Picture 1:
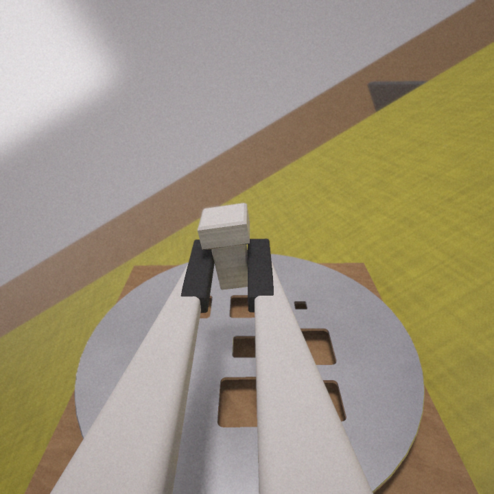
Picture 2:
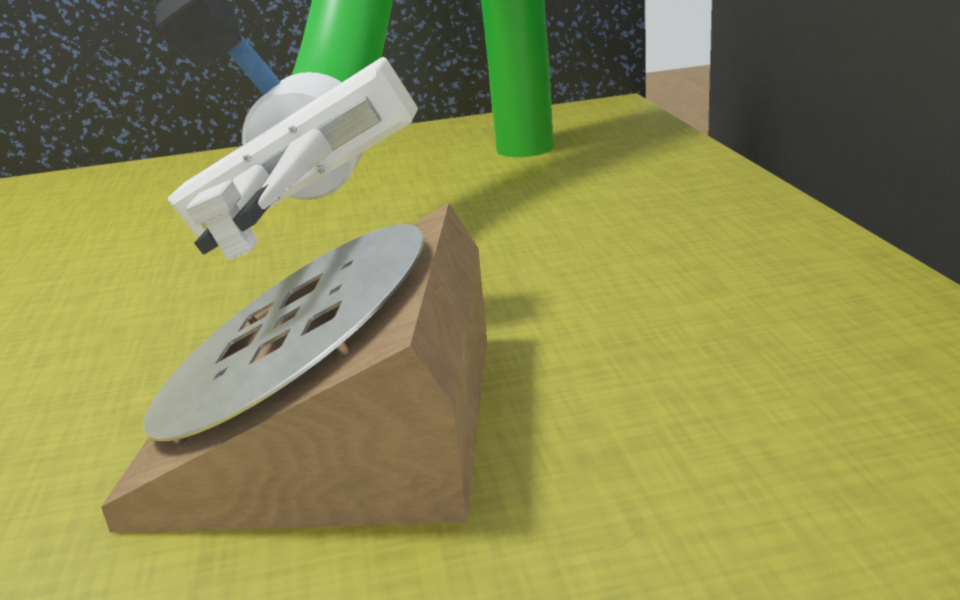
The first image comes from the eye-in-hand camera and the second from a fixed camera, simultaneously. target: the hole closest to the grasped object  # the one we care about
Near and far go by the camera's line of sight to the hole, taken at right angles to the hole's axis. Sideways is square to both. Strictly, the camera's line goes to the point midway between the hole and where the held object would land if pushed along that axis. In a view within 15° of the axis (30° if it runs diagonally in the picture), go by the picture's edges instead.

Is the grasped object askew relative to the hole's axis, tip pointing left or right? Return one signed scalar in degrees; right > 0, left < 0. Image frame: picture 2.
-6

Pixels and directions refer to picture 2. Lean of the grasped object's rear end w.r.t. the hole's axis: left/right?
right

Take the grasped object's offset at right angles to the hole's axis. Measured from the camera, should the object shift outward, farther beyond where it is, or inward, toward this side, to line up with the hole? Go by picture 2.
Outward

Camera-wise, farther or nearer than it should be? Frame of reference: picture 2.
Nearer

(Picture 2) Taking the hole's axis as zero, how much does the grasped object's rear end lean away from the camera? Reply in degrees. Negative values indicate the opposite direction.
-5

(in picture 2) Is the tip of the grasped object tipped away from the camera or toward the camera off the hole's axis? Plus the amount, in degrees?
5 deg away
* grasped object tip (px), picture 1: [236, 279]
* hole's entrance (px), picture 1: [247, 346]
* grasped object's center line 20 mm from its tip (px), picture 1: [228, 241]
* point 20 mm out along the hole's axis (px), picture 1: [246, 316]
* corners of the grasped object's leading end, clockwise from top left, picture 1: [222, 272], [251, 269], [251, 286], [220, 290]
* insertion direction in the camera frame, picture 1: [0.02, 0.85, 0.52]
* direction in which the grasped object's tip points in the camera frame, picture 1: [0.15, 0.86, 0.49]
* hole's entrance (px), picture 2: [286, 317]
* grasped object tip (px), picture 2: [243, 250]
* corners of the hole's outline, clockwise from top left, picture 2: [279, 316], [301, 304], [294, 317], [271, 329]
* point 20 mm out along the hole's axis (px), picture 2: [262, 286]
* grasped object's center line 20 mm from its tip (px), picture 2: [222, 215]
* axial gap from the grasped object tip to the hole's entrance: 41 mm
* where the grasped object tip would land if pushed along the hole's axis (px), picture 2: [292, 314]
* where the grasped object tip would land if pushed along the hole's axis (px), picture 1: [238, 344]

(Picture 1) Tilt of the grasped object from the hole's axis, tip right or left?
right
